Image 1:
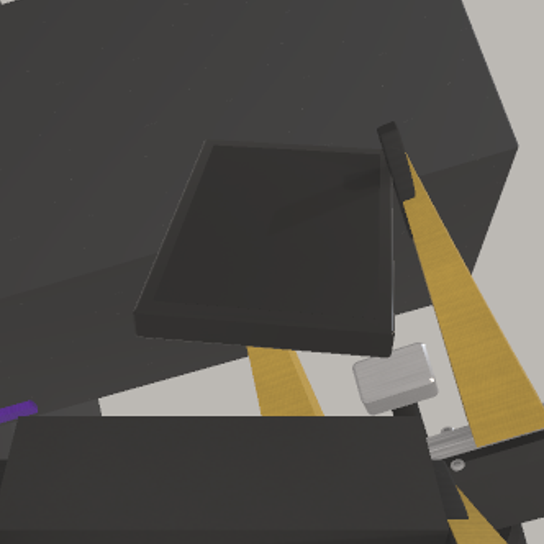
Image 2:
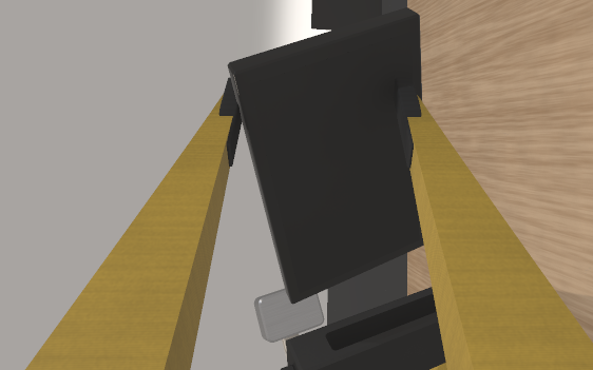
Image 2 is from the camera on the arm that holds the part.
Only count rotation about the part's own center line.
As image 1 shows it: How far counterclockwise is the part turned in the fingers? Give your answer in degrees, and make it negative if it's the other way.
-24

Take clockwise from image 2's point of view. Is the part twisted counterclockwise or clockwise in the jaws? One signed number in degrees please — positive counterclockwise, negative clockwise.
24

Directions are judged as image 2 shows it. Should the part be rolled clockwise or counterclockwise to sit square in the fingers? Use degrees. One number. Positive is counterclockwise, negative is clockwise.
-24

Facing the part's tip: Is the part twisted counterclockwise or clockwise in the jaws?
clockwise
